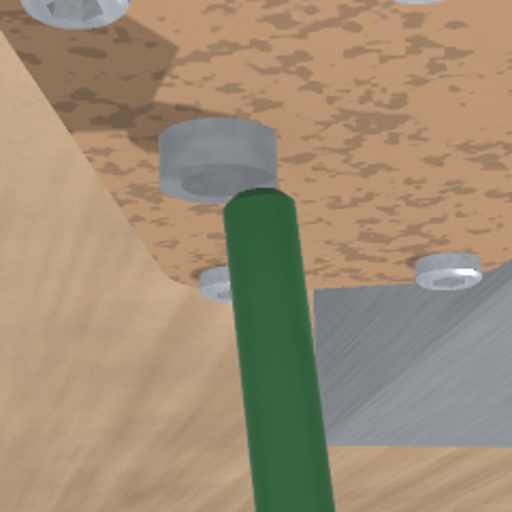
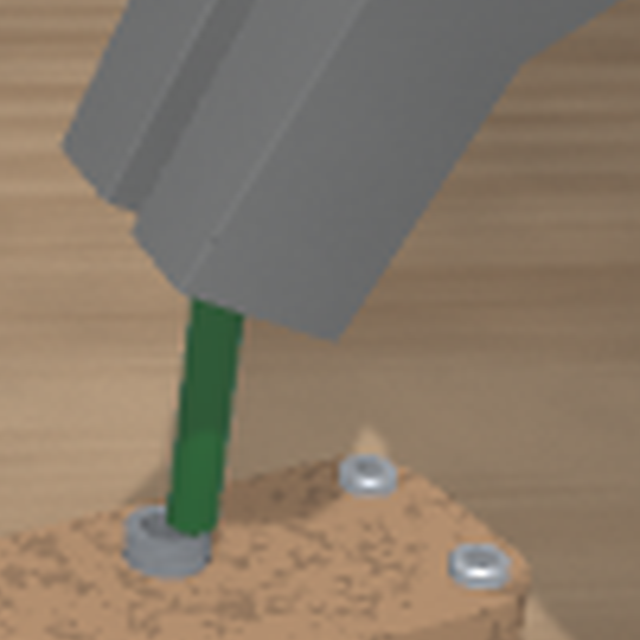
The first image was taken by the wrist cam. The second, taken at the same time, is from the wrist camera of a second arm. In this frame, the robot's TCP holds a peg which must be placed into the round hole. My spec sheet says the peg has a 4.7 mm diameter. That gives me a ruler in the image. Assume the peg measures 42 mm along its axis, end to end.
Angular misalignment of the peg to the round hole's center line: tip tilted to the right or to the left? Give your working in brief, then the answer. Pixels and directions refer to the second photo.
Tip at (191, 525)
20 mm back along its center line: (215, 327)
If it were straight, that would be at (206, 316)
The difference has a component of 9.9 px to the right
At about 12.11 px/mm, that's 9.9 / 12.11 = 0.8 mm
Its rear end leans asin(0.8 / 20) = 2° that way, so its tip points to the left
Answer: Left
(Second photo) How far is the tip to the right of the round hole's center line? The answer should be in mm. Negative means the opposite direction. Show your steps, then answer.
Tip at (191, 525), round hole at (168, 525)
Gap along the axis ≈ 1.2 mm
Pushed straight in, it lands at (190, 537)
Its miss has a component of 22.7 px to the right
Scale that way ≈ 11.41 px/mm
Offset = 22.7 / 11.41 = 2.0 mm
Answer: +2.0
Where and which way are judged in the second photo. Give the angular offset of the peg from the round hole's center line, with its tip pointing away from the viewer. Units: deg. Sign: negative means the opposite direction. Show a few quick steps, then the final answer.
Tip at (191, 525)
20 mm back along its center line: (215, 327)
If it were straight, that would be at (206, 316)
The difference has a component of 9.3 px toward the viewer
At about 5.34 px/mm, that's 9.3 / 5.34 = 1.7 mm
Its rear end leans asin(1.7 / 20) = 5° that way, so its tip points away from the viewer
Answer: +5
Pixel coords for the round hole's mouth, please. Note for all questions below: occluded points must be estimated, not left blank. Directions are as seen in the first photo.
(218, 184)
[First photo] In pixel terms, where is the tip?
(257, 196)
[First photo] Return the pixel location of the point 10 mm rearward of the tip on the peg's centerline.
(276, 351)
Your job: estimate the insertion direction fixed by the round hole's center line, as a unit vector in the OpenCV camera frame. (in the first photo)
[-0.03, -0.90, 0.43]
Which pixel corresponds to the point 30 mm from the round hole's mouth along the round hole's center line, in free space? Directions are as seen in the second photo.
(189, 206)
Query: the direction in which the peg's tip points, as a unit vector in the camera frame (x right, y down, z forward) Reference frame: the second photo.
[-0.08, 0.76, 0.65]
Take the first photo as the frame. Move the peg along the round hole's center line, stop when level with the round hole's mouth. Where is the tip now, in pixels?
(257, 178)
